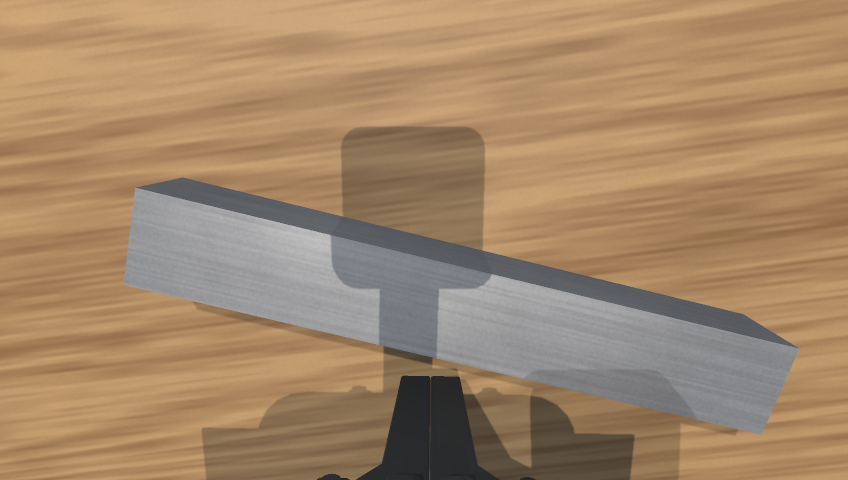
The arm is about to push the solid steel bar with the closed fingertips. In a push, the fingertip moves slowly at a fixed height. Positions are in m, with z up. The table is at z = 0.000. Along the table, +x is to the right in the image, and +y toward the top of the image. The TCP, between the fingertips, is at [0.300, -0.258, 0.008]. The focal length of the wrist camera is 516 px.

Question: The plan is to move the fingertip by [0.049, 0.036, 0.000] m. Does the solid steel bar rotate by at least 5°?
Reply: Yes.
